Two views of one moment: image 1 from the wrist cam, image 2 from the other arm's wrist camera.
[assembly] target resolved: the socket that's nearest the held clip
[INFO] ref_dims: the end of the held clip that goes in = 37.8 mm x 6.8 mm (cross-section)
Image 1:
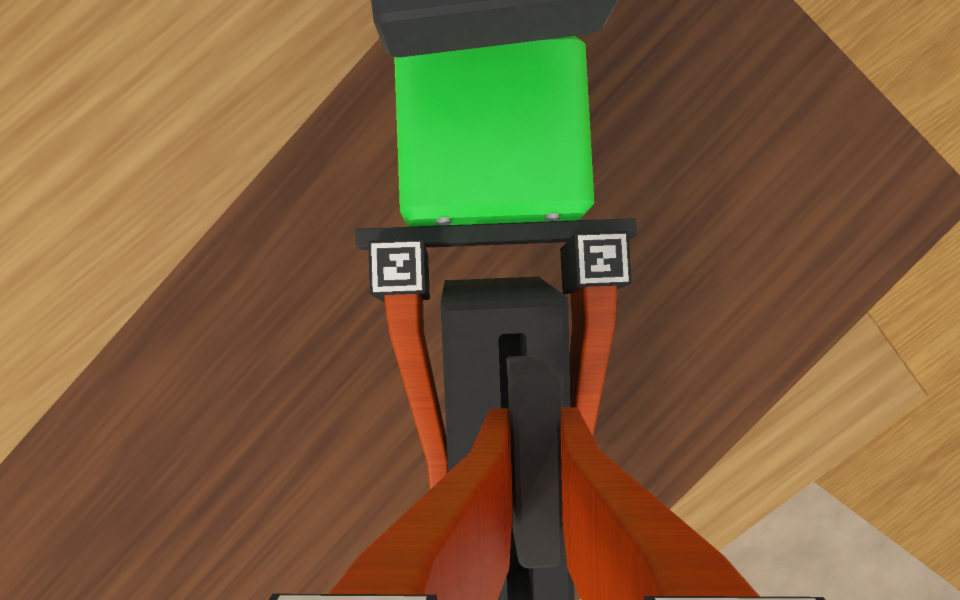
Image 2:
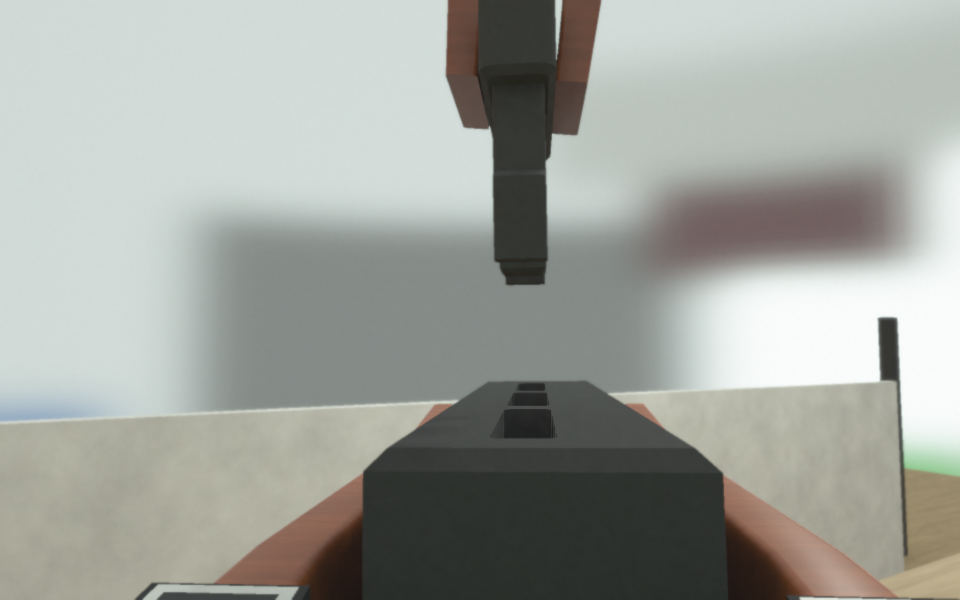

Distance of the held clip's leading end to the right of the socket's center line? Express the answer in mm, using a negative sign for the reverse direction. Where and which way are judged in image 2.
0.0

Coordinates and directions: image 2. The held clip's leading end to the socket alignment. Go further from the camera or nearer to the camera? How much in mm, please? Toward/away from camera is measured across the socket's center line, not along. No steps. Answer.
further, 0.5 mm

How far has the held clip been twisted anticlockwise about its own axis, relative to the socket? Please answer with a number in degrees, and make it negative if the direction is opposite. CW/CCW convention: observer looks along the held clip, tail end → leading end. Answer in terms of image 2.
0

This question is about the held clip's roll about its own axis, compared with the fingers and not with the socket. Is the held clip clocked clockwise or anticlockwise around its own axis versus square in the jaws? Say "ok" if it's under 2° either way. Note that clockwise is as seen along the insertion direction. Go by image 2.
ok

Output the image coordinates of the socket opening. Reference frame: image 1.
(514, 398)

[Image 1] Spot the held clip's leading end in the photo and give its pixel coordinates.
(521, 419)

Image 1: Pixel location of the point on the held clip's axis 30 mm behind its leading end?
(535, 462)

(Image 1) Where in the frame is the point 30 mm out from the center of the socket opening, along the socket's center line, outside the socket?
(524, 431)

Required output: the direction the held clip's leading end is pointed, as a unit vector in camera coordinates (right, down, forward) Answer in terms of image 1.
[-0.04, -0.12, 0.99]

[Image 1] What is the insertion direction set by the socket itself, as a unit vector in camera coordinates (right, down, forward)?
[-0.04, -0.12, 0.99]

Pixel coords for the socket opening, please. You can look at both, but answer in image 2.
(525, 420)

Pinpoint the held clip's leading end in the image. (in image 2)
(523, 273)

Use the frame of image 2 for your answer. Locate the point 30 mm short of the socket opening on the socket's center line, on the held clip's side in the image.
(522, 222)

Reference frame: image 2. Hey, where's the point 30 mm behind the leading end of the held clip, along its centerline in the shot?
(520, 80)

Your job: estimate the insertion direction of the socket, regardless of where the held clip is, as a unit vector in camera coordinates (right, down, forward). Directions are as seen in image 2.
[0.01, 1.00, -0.08]

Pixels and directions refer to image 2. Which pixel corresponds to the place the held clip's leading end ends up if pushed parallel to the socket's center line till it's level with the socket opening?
(525, 421)

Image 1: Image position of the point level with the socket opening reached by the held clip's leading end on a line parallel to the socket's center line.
(514, 397)
